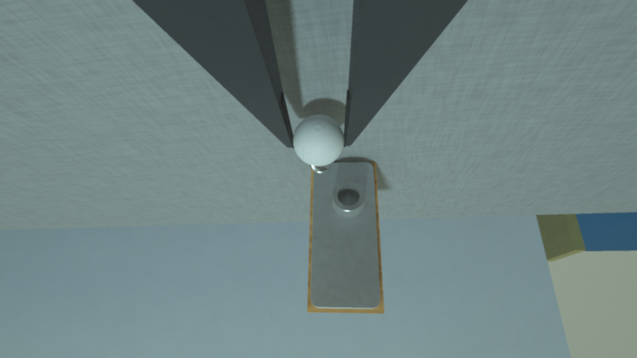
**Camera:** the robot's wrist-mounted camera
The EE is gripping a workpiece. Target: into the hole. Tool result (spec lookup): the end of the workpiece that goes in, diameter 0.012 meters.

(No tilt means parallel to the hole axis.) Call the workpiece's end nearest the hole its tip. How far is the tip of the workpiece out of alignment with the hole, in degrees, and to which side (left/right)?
2 degrees, left
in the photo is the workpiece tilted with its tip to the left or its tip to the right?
left
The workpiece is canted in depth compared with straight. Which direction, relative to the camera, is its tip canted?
Away from the camera
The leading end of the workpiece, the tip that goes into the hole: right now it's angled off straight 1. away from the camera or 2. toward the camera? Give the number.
1
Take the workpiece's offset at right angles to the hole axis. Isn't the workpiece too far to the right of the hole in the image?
No
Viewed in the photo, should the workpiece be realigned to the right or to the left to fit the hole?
Right
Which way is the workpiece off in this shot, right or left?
It's off to the left.
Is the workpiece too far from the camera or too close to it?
Too far from the camera, by 11.3 mm.
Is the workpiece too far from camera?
Yes
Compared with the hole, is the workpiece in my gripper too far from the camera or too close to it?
It's too far from the camera.
